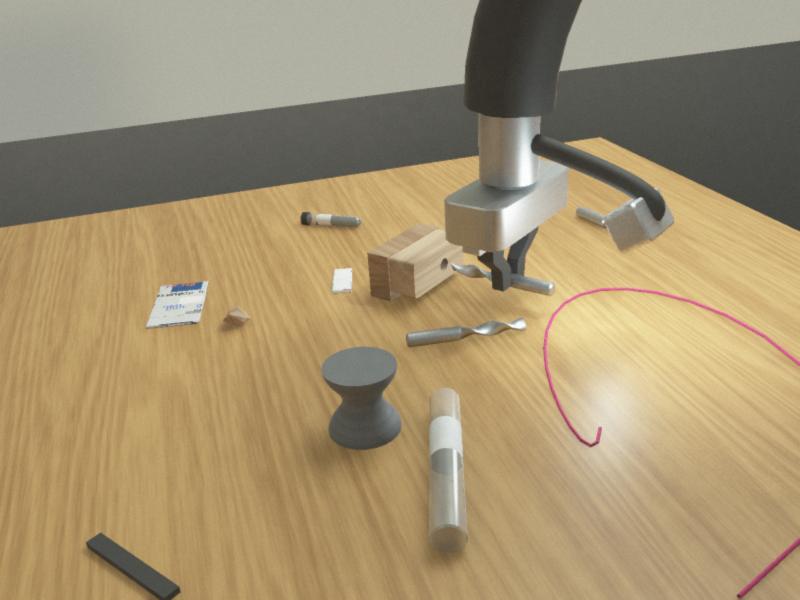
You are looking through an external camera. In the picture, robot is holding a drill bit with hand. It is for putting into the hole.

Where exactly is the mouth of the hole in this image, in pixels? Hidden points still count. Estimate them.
(444, 264)

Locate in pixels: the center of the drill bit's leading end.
(454, 267)

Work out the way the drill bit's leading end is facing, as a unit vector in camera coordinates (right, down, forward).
[-0.81, -0.22, 0.54]

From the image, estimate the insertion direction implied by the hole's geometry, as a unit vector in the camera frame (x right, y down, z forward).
[-0.81, -0.22, 0.55]

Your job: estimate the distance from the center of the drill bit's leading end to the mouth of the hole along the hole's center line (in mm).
9.4

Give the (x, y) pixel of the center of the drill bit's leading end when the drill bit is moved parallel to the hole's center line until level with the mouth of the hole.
(444, 264)

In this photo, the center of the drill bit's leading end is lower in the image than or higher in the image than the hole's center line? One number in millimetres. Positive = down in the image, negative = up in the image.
0.0

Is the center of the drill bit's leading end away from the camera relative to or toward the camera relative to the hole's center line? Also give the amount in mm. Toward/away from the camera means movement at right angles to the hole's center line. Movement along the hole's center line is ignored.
0.0 mm

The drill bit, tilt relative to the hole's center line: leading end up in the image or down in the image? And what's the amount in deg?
0°
